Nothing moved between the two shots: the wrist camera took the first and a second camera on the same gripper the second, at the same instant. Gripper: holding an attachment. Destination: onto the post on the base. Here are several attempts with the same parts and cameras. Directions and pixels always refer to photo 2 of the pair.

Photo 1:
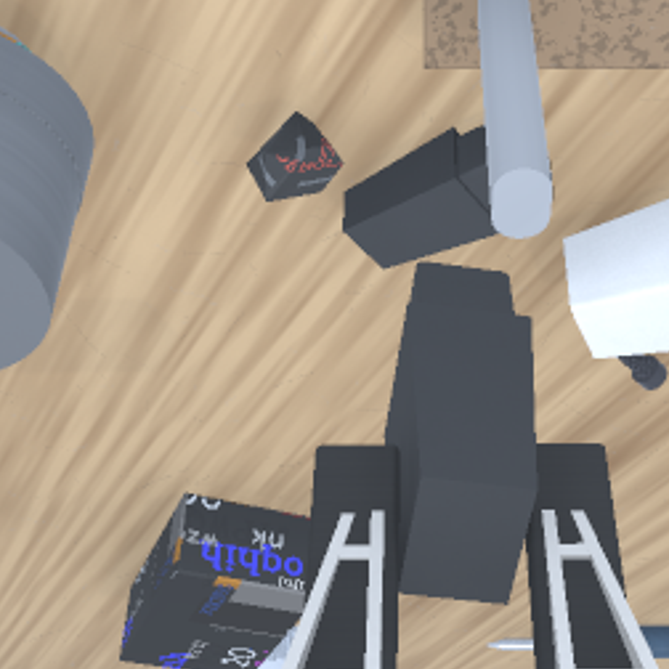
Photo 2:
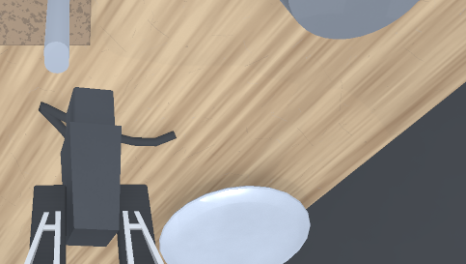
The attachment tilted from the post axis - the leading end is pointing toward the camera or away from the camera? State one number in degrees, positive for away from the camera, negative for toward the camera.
-16
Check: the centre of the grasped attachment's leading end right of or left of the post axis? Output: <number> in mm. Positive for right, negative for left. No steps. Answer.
12.3
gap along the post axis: 27.1 mm

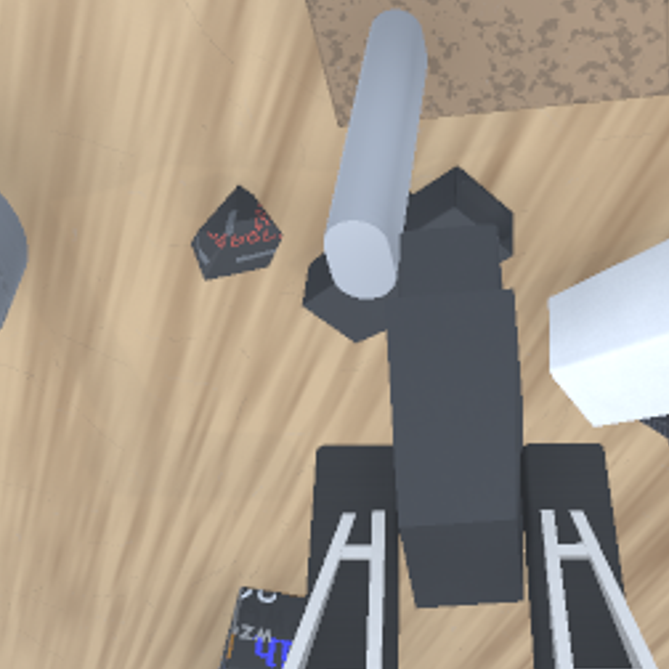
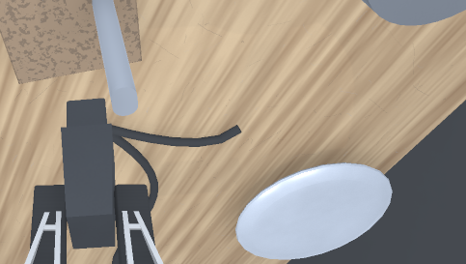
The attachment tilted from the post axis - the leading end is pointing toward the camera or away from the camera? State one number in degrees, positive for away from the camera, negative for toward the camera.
4
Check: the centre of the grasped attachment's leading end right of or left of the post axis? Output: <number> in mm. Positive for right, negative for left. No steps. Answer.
-14.8
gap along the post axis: 5.0 mm

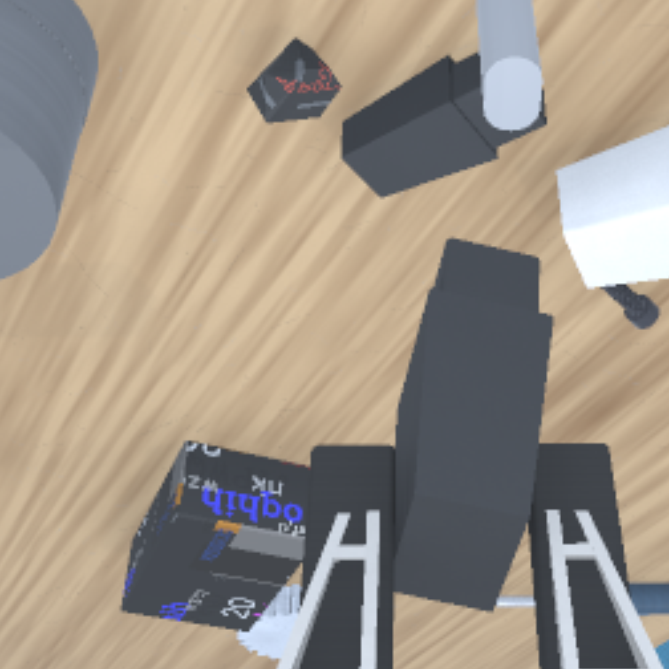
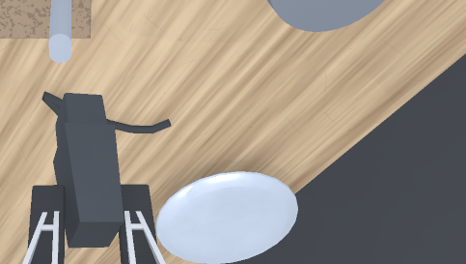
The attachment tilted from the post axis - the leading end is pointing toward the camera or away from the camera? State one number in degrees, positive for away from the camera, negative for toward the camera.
-7
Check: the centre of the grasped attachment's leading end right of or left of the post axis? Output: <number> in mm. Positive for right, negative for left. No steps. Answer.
7.4
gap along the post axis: 45.1 mm
